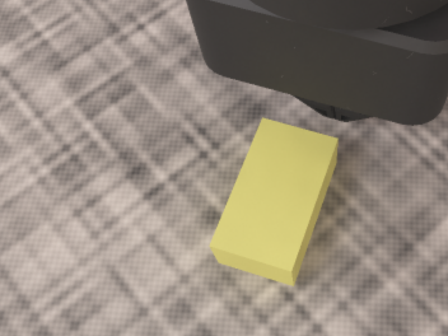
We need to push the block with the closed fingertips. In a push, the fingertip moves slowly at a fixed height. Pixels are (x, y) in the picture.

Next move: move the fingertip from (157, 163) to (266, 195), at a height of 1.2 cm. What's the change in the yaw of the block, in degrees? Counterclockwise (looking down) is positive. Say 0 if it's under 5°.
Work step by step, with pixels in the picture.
In the picture, it goes mostly right.
The center of mass is at (277, 201).
The push's line passes through the center of mass.
Pushing right, through the center of mass, slides it with almost no turn.
Answer: 0
